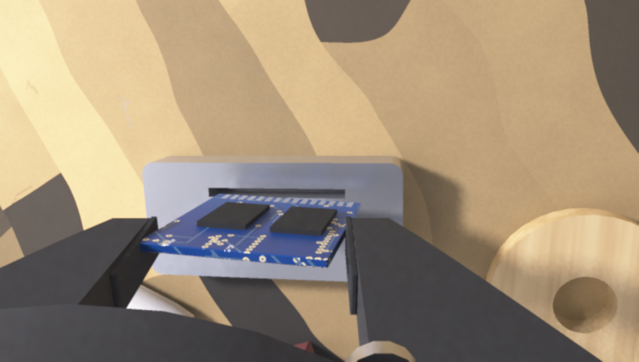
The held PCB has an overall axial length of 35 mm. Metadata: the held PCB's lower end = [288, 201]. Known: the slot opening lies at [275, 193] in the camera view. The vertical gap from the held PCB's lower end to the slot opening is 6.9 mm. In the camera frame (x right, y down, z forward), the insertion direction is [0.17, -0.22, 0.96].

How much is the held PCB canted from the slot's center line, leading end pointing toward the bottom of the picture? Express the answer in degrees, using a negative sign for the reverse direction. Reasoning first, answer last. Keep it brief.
Leading end at [288, 201]
30 mm back along its center line: [239, 244]
If it were straight, that would be at [247, 244]
The difference has a component of 0.6 px toward the bottom of the picture
At about 5.61 px/mm, that's 0.6 / 5.61 = 0.1 mm
Its rear end leans asin(0.1 / 30) = 0° that way
So: 0
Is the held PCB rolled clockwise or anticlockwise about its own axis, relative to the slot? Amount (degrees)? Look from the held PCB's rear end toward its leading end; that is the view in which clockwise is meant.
Clockwise, 2°
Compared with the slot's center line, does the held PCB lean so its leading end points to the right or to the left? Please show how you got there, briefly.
Leading end at [288, 201]
30 mm back along its center line: [239, 244]
If it were straight, that would be at [247, 244]
The difference has a component of 7.8 px to the left
At about 5.67 px/mm, that's 7.8 / 5.67 = 1.4 mm
Its rear end leans asin(1.4 / 30) = 3° that way, so its leading end points to the right
So: Right
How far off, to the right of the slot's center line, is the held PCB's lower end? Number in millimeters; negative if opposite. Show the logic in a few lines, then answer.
Leading end at [288, 201], slot at [275, 193]
Gap along the axis ≈ 6.9 mm
Pushed straight in, it lands at [294, 194]
Its miss has a component of 19.4 px to the right
Scale that way ≈ 4.14 px/mm
Offset = 19.4 / 4.14 = 4.7 mm
So: +4.7
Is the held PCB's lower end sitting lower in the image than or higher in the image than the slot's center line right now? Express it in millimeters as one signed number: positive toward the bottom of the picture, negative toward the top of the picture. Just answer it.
+0.1
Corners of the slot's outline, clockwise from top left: [208, 187], [345, 189], [345, 198], [208, 196]
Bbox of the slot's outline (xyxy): [208, 187, 345, 198]
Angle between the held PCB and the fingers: 14°
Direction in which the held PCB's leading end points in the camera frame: [0.21, -0.22, 0.95]
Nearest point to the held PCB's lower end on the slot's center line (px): [267, 200]
